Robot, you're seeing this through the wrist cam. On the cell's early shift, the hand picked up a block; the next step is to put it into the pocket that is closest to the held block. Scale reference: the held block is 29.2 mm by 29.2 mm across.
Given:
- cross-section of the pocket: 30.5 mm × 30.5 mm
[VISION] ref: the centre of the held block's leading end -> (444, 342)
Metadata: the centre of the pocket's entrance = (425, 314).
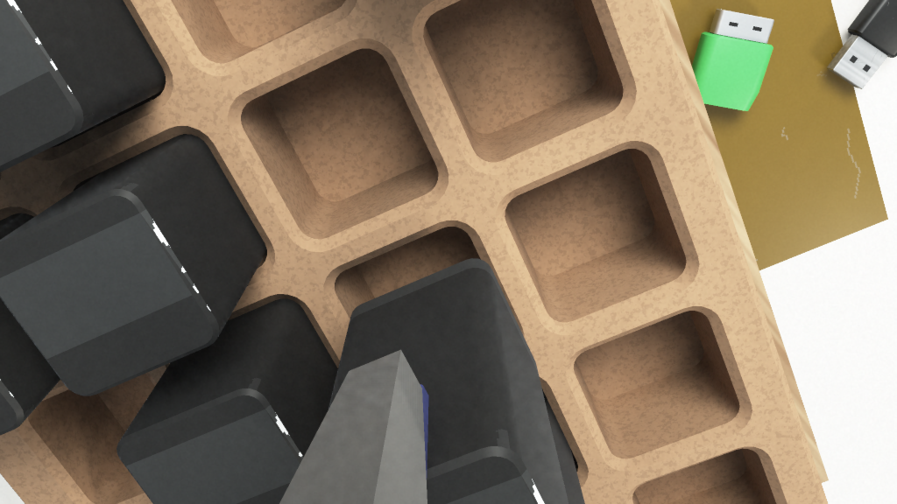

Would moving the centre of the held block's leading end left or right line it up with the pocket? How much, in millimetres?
4.1 mm left
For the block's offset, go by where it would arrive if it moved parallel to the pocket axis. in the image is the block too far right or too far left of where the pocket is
too far right
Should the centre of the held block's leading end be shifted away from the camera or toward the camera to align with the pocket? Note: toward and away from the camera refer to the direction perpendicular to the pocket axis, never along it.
Toward
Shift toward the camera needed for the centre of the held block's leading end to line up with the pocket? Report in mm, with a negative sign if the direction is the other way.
0.9
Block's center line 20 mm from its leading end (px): (445, 398)
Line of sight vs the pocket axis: 26°
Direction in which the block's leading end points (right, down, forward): [-0.01, -0.37, 0.93]
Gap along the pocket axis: 10.2 mm
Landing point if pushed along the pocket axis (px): (444, 319)
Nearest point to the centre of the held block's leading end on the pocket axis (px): (424, 338)
